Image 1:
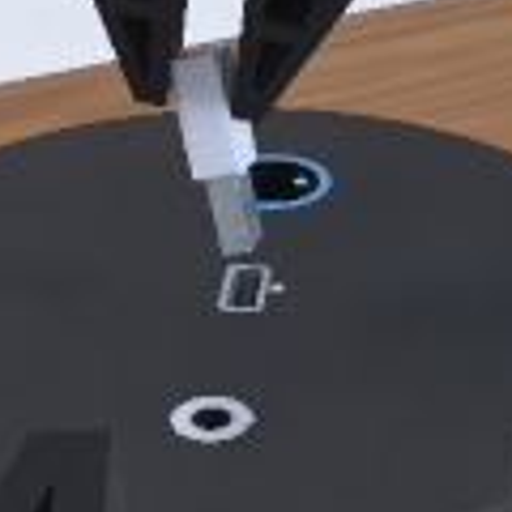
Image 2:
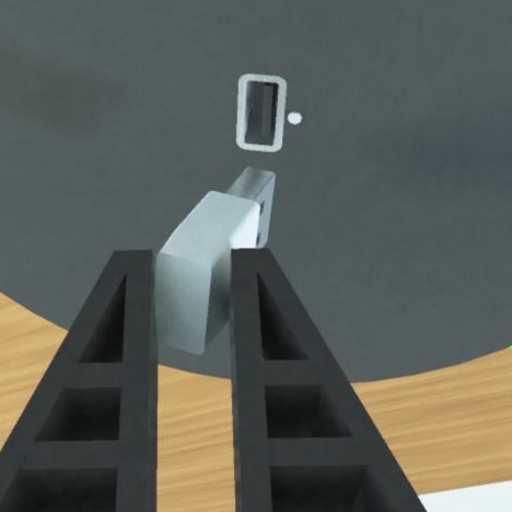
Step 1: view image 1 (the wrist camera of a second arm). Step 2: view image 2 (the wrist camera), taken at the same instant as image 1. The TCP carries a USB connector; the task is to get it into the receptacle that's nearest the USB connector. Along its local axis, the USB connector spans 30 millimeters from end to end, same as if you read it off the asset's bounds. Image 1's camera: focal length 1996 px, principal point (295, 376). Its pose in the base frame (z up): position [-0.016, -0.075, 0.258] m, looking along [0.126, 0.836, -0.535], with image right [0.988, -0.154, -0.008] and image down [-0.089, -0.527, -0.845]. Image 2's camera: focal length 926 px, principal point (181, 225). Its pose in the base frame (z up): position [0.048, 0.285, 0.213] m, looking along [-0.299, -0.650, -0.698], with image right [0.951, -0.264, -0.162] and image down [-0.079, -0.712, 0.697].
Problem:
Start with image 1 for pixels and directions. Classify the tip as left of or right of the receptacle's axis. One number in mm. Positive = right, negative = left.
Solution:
0.0
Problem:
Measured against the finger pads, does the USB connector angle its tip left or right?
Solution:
Right
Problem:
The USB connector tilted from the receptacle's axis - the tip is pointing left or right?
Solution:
Right
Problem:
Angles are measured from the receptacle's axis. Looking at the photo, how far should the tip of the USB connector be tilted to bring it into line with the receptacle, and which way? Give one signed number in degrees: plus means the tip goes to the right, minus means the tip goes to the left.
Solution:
-11°
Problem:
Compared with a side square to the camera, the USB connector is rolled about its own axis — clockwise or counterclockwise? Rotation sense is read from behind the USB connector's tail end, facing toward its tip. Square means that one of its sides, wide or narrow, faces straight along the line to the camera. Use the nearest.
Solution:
Clockwise
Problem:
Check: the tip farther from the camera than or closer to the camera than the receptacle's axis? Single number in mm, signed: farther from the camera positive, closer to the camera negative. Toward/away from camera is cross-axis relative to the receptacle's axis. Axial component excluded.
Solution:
-8.0
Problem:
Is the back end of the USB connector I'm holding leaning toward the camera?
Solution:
No.
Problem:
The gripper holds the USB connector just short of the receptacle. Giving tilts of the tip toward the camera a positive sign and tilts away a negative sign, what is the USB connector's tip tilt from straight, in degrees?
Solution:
+18°
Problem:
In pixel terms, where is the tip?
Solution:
(243, 246)
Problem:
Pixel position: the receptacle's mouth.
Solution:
(244, 288)
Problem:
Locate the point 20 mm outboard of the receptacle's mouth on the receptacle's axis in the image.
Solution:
(241, 176)
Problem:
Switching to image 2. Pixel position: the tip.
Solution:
(257, 204)
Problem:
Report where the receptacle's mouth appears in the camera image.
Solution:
(260, 114)
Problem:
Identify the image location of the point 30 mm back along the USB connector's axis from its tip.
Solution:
(181, 303)
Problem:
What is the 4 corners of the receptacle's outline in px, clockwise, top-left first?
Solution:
(246, 79), (279, 82), (274, 146), (243, 143)
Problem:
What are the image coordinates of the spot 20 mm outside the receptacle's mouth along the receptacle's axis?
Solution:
(246, 201)
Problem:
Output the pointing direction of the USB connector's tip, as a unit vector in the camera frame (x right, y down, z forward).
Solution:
[0.38, -0.44, 0.81]
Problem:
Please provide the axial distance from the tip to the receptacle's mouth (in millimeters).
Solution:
12.0 mm
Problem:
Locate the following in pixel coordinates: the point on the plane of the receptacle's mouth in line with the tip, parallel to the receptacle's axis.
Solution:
(265, 153)
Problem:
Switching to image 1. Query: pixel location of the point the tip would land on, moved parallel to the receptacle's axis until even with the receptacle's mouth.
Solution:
(245, 313)
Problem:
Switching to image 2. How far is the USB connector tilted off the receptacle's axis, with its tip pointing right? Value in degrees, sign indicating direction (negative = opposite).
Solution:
+15
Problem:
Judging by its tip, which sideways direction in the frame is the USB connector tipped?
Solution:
Right
